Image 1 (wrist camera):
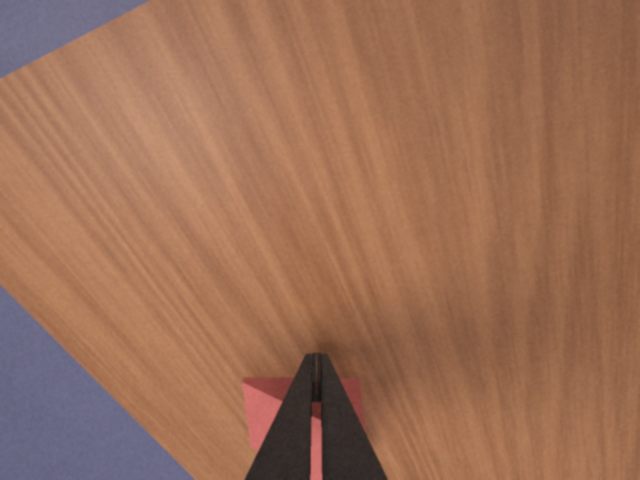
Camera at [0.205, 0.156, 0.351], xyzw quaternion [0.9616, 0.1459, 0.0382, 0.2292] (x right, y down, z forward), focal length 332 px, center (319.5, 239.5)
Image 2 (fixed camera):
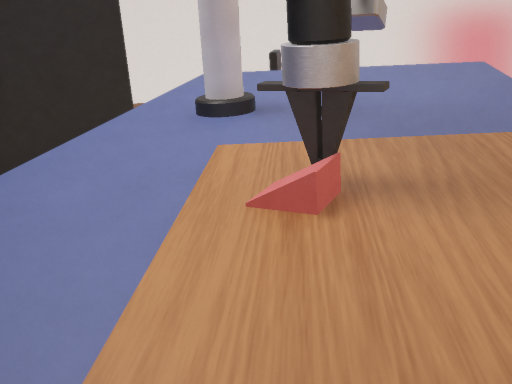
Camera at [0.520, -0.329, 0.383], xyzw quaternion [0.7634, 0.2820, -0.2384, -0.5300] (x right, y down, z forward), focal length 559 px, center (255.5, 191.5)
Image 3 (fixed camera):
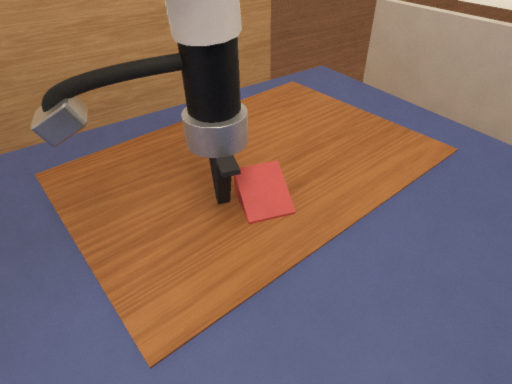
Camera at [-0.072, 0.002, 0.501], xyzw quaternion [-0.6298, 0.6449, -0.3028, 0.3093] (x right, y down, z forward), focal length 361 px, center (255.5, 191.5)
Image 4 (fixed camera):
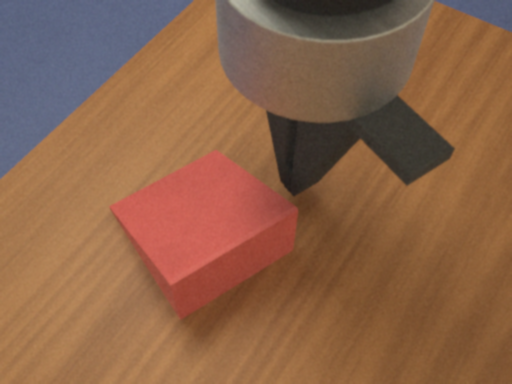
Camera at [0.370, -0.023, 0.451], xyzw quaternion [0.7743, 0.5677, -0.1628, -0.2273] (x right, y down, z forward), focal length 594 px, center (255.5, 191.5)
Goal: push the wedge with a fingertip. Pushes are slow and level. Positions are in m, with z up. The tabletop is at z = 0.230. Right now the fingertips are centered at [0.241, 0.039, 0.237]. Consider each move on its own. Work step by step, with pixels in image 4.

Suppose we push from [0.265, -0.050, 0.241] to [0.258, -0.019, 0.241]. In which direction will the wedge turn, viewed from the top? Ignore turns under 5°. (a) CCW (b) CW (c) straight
Center of mass: [208, 231]
Path: [102, 284] to [176, 247]
The line of the push goes through the center of mass.
That leaves almost no lever to turn it.
Answer: c

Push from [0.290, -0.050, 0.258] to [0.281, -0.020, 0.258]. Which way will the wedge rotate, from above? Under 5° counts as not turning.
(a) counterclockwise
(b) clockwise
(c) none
Center of mass: [208, 231]
Path: [103, 331] to [184, 282]
Looking along the push, its line passes 0.021 m right of the center of mass.
Pushing on the right turns it counterclockwise.
Answer: a

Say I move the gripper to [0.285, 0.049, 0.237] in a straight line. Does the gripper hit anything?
Path of the gripper's tip: [299, 182] to [361, 263]
Height above the table: 0.007 m to 0.007 m
Nothing is in the way.
Answer: No.

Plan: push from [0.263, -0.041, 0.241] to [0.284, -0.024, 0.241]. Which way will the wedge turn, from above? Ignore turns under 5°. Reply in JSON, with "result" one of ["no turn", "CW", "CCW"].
Center of mass: [208, 231]
Path: [124, 273] to [180, 311]
Looking along the push, its line passes 0.033 m right of the center of mass.
Pushing on the right turns it counterclockwise.
Answer: {"result": "CCW"}

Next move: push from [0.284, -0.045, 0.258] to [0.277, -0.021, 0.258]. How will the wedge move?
Center of mass: [208, 231]
Path: [116, 311] to [179, 274]
Looking along the push, its line passes 0.017 m right of the center of mass.
Pushing on the right turns it counterclockwise.
Answer: It slides, and turns counterclockwise by about 10° (seen from above).
